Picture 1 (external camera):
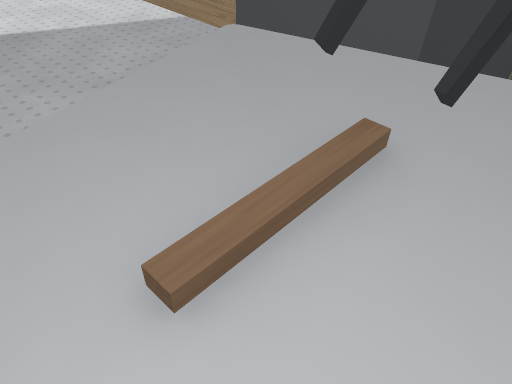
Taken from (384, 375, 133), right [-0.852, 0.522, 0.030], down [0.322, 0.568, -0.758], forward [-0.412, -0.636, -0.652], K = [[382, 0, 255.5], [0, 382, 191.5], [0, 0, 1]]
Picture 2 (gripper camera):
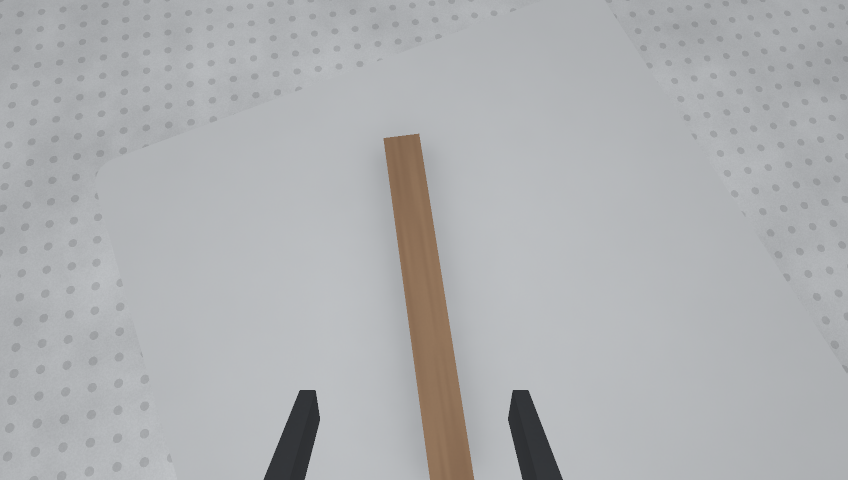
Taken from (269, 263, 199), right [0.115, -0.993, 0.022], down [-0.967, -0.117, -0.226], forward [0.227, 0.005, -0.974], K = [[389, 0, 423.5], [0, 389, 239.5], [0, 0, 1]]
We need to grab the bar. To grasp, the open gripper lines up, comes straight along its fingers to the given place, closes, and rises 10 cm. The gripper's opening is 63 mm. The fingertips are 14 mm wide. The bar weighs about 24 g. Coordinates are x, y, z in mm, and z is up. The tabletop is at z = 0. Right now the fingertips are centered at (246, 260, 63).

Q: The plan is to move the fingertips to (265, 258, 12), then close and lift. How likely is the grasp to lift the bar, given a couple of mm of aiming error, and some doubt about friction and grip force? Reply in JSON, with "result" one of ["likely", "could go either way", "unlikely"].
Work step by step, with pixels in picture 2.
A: Open fingertips: (357, 341) and (492, 341)
Their height above the table: 12 mm
Way in: clear.
The fingers overlap it by 7 mm from their tips.
Width at the pads: 19 mm
Once gripped, the pads press on it about 10° from head-on.
Weight: about 24 g
Center of mass: (424, 294)
The pads can hold that.
Answer: {"result": "likely"}

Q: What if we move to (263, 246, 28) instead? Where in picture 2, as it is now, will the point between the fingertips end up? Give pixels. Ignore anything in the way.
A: (453, 351)

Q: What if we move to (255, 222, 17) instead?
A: (501, 374)

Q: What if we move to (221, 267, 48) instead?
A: (387, 468)

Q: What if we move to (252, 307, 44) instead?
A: (294, 363)

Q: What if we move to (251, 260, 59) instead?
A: (416, 386)

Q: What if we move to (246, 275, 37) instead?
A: (378, 388)

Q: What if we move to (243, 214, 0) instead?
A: (510, 398)
